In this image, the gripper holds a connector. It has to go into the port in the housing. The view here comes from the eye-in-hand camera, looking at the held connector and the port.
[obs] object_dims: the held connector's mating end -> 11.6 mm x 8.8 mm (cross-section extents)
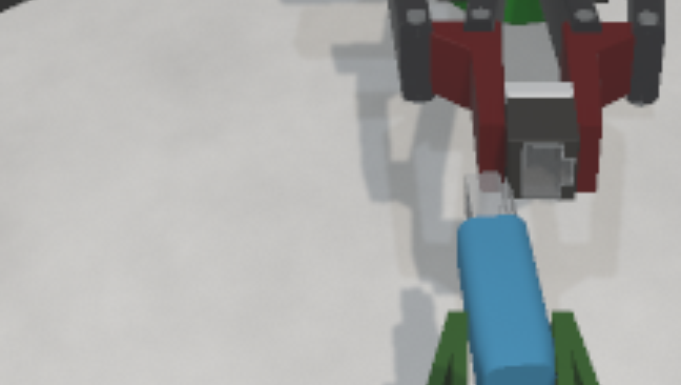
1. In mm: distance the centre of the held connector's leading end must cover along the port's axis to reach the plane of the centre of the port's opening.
5.3 mm

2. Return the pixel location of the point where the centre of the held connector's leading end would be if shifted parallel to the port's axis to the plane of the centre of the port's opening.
(482, 179)

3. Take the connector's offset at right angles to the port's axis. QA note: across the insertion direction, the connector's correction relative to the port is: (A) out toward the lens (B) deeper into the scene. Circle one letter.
A

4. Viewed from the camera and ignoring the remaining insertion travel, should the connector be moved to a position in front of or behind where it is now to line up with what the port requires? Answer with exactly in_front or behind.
in_front

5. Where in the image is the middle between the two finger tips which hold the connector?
(509, 324)

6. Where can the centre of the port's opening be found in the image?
(542, 171)

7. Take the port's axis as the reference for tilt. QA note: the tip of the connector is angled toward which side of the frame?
Left

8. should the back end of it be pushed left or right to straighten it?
left

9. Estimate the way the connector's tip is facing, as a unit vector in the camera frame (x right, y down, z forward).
[-0.11, -0.72, 0.69]
